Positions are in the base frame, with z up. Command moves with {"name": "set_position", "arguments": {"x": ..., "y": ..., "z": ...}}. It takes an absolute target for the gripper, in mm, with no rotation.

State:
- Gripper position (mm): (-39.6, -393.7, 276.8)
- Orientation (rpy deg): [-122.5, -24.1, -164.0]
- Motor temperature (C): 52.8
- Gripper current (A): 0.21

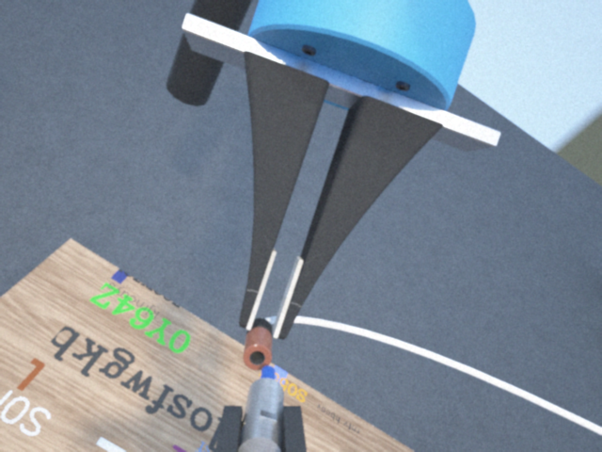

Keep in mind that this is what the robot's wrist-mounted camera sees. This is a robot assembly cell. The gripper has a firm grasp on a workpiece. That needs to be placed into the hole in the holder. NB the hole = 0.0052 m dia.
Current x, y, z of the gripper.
(-39.6, -393.7, 276.8)
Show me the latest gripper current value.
0.21 A
